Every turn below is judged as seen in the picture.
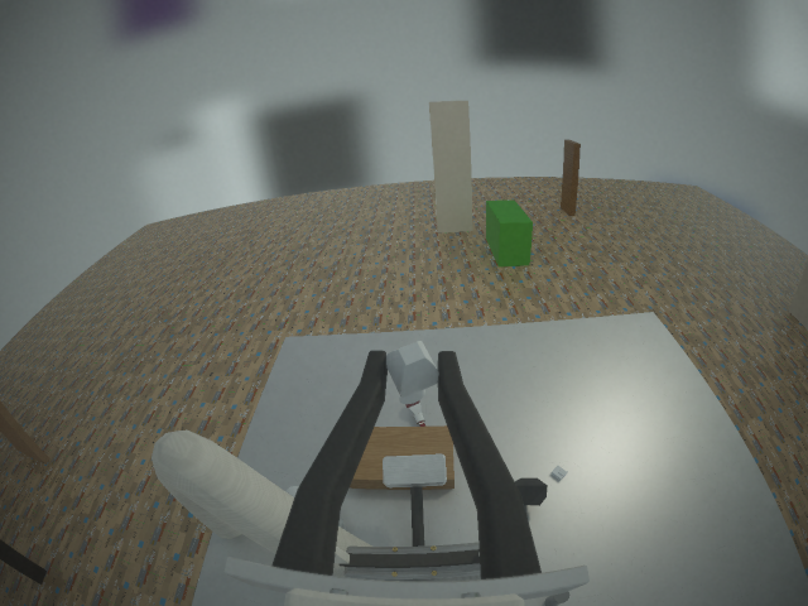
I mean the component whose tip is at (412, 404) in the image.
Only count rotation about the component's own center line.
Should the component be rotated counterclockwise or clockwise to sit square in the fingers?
clockwise
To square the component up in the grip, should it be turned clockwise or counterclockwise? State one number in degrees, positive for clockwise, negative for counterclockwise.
25.3
